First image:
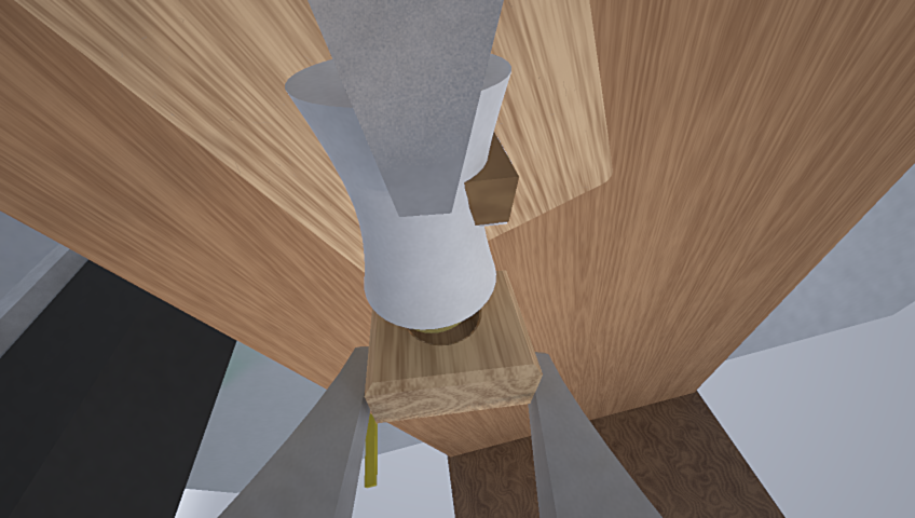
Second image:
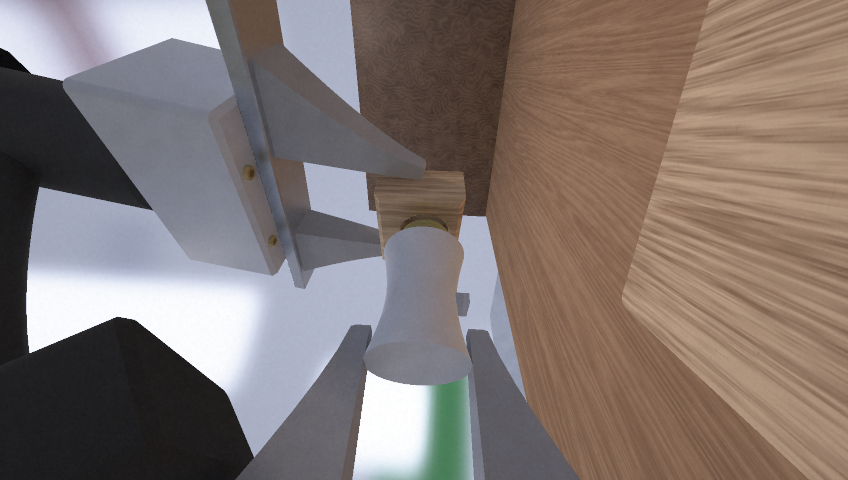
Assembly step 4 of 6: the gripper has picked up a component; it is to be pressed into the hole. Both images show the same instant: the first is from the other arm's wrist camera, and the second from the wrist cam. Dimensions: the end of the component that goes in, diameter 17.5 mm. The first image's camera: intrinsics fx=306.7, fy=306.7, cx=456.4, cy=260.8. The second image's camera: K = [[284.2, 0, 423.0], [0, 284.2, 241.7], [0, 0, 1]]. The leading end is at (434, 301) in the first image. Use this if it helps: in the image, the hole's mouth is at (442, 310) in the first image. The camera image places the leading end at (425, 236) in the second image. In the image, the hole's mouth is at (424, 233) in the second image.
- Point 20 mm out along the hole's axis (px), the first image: (440, 246)
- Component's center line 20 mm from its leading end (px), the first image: (424, 234)
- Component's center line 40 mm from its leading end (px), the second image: (418, 341)
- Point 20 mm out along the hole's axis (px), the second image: (423, 277)
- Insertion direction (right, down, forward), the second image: [0.03, -0.75, 0.66]
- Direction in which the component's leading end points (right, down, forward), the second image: [0.05, -0.71, 0.70]
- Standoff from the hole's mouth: 3.3 mm
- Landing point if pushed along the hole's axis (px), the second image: (425, 230)
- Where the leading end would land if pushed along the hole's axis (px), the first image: (434, 310)
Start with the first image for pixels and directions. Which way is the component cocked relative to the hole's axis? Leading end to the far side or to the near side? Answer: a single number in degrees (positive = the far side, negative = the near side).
1.2
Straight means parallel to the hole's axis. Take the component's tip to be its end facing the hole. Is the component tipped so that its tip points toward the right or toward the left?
Its tip points toward the right.
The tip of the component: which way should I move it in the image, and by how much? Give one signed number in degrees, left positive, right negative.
3.2°
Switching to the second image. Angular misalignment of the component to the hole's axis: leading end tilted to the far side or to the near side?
Far side
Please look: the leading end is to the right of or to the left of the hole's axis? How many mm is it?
Right, 0.1 mm
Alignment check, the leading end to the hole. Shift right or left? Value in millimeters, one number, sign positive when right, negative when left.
-0.1
